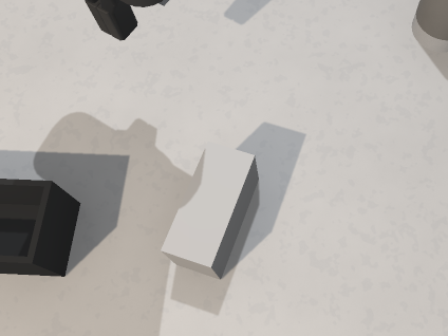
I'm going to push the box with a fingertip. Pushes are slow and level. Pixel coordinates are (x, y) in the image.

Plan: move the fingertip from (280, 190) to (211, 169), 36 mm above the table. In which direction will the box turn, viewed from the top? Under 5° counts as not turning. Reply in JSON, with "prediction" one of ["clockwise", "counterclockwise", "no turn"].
{"prediction": "counterclockwise"}
